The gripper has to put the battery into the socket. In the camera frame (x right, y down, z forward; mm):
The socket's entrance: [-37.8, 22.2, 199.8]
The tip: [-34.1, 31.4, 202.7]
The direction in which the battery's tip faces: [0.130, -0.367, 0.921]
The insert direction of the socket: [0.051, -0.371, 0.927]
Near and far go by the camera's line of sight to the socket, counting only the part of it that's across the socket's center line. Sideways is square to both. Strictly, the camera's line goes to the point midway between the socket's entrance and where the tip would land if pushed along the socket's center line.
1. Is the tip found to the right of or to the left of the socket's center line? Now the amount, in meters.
Right, 0.0073 m
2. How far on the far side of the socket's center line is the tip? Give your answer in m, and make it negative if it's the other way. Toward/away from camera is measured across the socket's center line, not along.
0.0072
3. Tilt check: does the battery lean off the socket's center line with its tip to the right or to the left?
Right
